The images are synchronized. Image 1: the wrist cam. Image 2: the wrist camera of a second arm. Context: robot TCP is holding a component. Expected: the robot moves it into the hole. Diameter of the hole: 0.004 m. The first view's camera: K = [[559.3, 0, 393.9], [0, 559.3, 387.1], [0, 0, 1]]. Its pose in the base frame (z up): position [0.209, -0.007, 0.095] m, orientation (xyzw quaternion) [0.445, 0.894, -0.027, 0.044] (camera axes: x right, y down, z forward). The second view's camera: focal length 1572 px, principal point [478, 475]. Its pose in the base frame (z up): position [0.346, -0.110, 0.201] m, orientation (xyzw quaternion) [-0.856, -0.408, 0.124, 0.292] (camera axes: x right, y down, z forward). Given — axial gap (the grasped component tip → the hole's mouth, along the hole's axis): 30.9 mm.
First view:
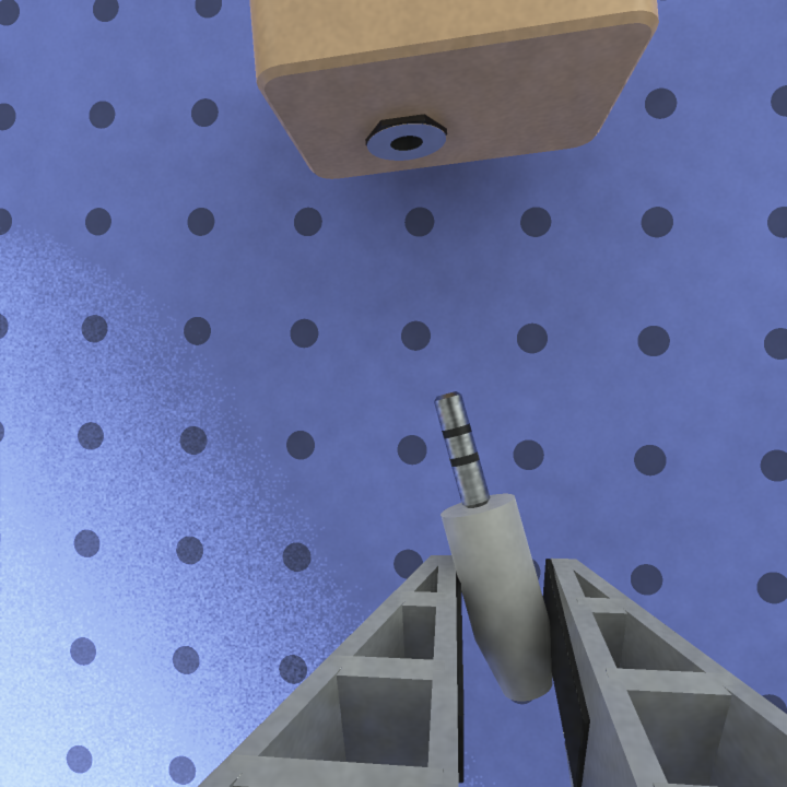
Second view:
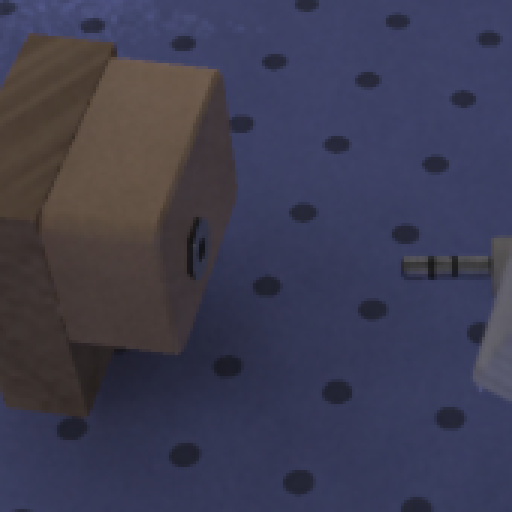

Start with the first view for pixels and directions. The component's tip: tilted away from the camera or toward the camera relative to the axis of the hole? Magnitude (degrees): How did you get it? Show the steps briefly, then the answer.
If it were straight, the component would be seen about 90° from end-on
It's seen about 90° from end-on
Its back end leans 90 - 90 = 0°
So: 0°
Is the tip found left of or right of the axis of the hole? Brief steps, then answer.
Tip at [446, 393], hole at [406, 143]
Gap along the axis ≈ 30.9 mm
Pushed straight in, it lands at [424, 143]
Its miss has a component of 17.3 px right
Scale that way ≈ 8.19 px/mm
Offset = 17.3 / 8.19 = 2.1 mm
So: Right
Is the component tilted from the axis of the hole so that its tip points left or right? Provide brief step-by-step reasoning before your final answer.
Tip at [446, 393]
30 mm back along its center line: [513, 634]
If it were straight, that would be at [468, 640]
The difference has a component of 44.8 px right
At about 8.36 px/mm, that's 44.8 / 8.36 = 5.4 mm
Its back end leans asin(5.4 / 30) = 10° that way, so its tip points left
So: Left
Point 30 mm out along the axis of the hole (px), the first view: [428, 388]
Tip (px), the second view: [400, 268]
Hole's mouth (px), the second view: [201, 249]
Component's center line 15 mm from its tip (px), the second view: [498, 267]
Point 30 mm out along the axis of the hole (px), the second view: [392, 273]
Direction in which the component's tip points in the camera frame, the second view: [-1.00, 0.01, -0.04]
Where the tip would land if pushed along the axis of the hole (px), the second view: [205, 243]
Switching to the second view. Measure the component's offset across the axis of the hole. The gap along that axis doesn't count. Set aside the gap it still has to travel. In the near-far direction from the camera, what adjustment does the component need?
Move it nearer the camera.
